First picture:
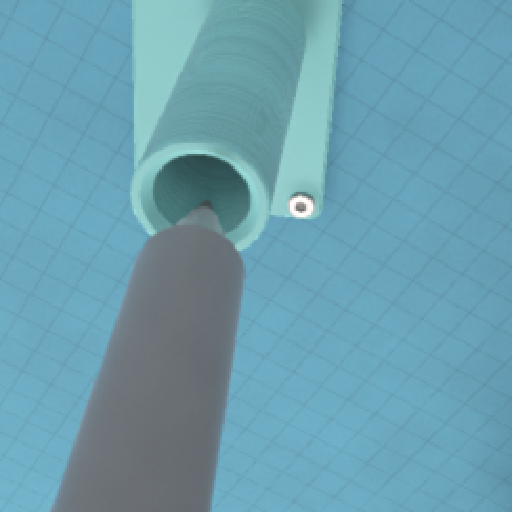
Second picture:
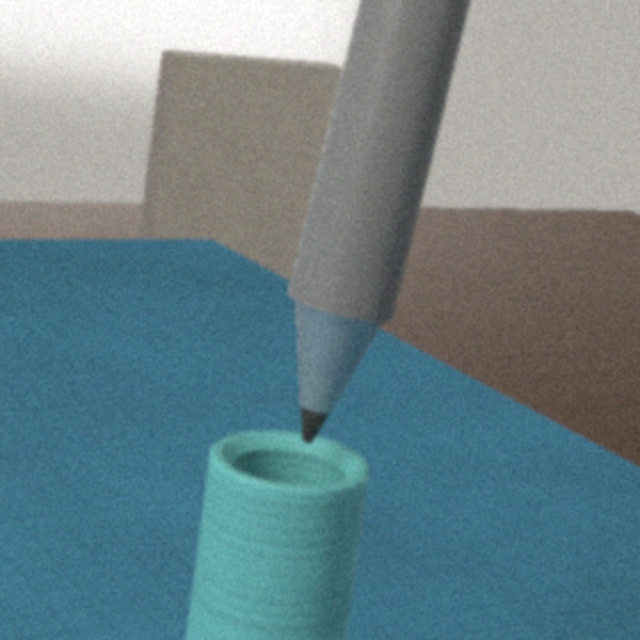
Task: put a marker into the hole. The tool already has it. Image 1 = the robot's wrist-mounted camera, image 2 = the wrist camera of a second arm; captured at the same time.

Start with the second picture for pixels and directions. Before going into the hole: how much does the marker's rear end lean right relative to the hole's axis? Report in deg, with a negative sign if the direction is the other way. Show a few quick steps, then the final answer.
Leading end at (307, 441)
50 mm back along its center line: (384, 127)
If it were straight, that would be at (350, 122)
The difference has a component of 34.5 px right
At about 6.55 px/mm, that's 34.5 / 6.55 = 5.3 mm
Its rear end leans asin(5.3 / 50) = 6° that way, so its leading end points left
So: 6
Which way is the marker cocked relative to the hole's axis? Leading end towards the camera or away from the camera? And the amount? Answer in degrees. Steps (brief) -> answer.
If it were straight, the marker would be seen about 71° from end-on
It's seen about 74° from end-on
Its rear end leans 74 - 71 = 3° away from the camera, so its leading end points towards the camera
So: Towards, 3°
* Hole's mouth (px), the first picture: (199, 202)
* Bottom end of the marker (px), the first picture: (206, 204)
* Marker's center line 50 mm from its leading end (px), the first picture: (161, 394)
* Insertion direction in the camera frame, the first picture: [0.07, -0.50, 0.86]
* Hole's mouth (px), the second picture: (290, 458)
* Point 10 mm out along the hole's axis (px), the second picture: (298, 395)
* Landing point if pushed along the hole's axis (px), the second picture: (305, 458)
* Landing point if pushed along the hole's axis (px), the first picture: (209, 195)
